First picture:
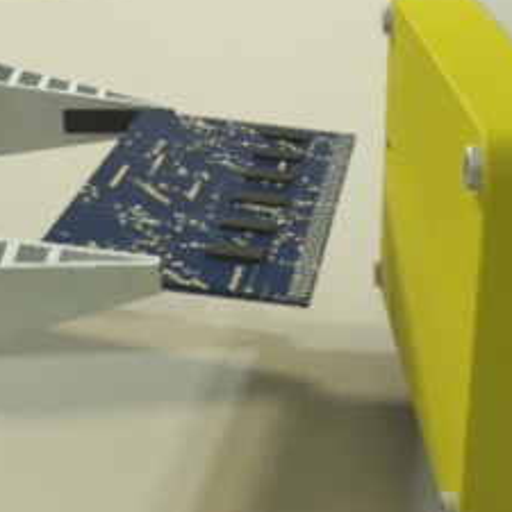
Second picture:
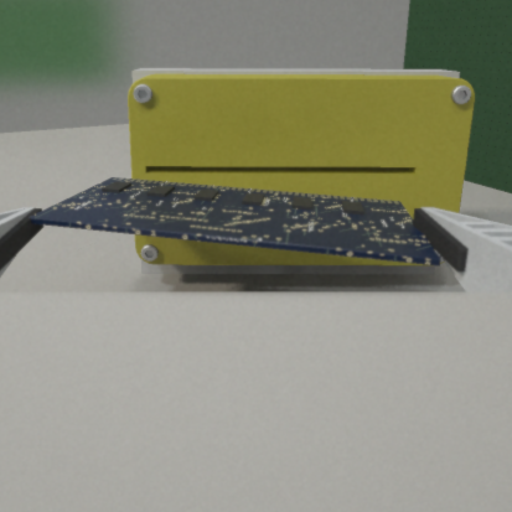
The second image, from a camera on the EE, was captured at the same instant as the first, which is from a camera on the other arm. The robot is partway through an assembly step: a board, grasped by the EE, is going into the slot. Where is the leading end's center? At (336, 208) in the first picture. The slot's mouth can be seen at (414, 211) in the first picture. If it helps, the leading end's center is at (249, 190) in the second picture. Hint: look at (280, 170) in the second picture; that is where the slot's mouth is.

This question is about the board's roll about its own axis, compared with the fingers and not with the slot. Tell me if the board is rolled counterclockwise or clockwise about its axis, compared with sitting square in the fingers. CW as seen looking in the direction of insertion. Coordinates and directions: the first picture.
Clockwise
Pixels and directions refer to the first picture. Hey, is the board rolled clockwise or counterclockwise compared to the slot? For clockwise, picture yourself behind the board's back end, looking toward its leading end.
Clockwise
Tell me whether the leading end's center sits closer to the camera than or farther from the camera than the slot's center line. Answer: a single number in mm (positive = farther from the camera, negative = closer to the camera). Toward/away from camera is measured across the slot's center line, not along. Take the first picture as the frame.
12
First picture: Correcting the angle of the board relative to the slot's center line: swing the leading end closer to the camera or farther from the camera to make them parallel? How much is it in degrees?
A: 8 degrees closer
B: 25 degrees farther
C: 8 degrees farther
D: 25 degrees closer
C
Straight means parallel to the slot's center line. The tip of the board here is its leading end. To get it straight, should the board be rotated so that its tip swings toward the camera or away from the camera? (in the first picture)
Away from the camera
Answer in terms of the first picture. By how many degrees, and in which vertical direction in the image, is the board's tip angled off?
7° down
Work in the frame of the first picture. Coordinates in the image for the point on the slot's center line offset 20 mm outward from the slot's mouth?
(310, 211)
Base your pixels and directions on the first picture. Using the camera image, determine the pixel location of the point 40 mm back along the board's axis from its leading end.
(137, 185)
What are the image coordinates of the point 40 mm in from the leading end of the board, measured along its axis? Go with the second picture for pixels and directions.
(227, 227)
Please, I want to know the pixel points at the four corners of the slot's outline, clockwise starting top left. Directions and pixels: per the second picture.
(150, 166), (411, 167), (410, 173), (150, 173)
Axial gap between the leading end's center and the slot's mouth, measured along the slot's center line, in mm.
14 mm
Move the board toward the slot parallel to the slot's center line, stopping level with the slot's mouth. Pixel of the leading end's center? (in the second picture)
(247, 179)
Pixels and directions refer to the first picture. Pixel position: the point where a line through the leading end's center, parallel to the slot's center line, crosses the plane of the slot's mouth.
(406, 208)
